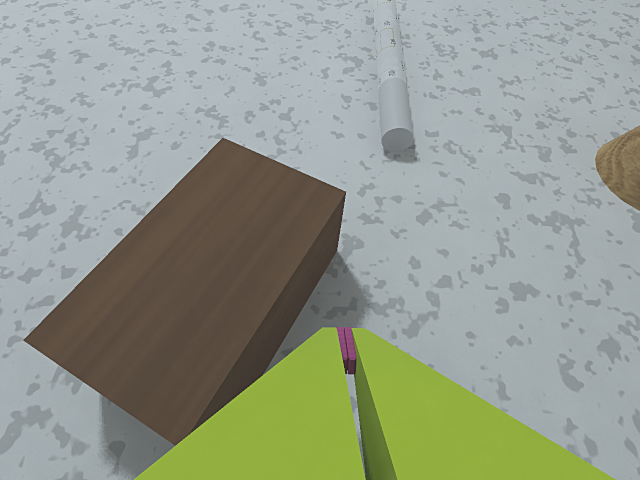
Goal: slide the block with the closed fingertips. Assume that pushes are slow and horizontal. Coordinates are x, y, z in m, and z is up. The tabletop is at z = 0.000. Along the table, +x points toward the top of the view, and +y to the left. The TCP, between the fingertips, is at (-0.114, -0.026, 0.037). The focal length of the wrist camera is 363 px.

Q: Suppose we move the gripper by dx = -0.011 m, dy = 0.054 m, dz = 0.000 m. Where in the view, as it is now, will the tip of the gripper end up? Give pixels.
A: (140, 371)

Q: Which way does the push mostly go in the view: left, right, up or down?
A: left

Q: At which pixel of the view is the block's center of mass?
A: (220, 284)

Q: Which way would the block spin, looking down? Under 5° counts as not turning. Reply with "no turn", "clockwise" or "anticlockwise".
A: clockwise
